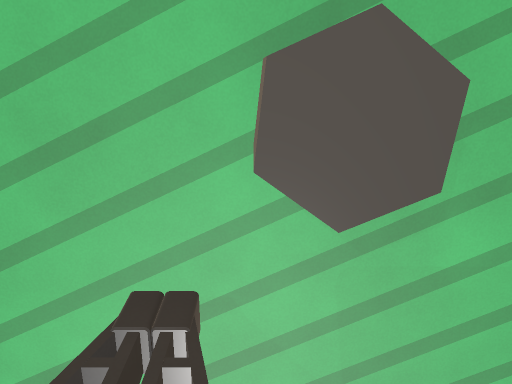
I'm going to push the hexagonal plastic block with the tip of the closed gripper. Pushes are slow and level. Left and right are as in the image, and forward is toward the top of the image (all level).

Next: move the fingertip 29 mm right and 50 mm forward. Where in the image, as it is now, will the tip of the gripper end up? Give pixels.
[268, 142]

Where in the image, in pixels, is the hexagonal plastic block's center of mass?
[342, 118]

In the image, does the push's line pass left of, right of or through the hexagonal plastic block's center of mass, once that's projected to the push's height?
Left of it

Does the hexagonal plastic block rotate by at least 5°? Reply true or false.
true

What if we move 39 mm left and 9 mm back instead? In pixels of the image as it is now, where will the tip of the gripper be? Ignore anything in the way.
[36, 337]
